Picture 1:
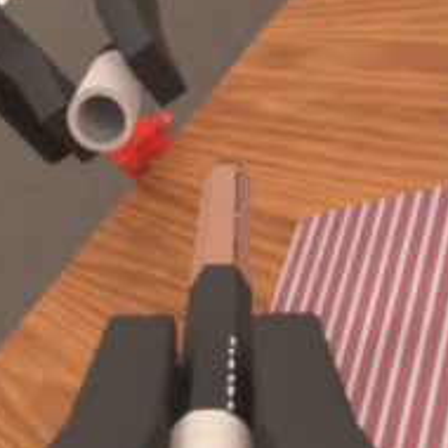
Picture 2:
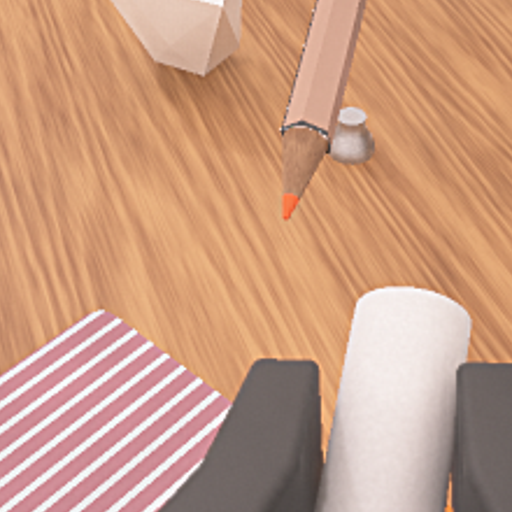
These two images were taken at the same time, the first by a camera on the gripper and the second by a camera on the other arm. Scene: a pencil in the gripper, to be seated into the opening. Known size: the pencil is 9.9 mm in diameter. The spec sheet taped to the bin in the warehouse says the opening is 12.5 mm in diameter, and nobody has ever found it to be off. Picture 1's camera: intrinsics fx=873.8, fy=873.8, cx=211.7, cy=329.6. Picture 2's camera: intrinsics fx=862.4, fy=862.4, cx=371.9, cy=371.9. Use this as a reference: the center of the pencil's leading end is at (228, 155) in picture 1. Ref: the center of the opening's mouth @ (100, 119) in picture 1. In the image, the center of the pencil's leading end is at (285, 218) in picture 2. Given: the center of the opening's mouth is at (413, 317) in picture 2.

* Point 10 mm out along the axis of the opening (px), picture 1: (95, 131)
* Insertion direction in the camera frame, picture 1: [0.02, -0.50, 0.86]
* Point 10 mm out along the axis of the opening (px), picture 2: (423, 258)
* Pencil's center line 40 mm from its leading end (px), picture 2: (329, 47)
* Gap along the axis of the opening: 26.1 mm
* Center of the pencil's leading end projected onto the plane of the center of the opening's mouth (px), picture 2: (252, 349)
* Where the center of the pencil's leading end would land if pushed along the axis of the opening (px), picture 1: (228, 121)
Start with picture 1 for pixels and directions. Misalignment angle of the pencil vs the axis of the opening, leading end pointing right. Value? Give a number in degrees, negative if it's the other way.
1
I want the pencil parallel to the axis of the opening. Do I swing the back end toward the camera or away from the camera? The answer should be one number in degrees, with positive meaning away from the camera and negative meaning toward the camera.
0
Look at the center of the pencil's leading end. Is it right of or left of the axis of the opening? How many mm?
Right, 31.2 mm
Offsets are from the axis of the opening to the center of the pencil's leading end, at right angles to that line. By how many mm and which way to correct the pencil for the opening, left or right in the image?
31.2 mm left
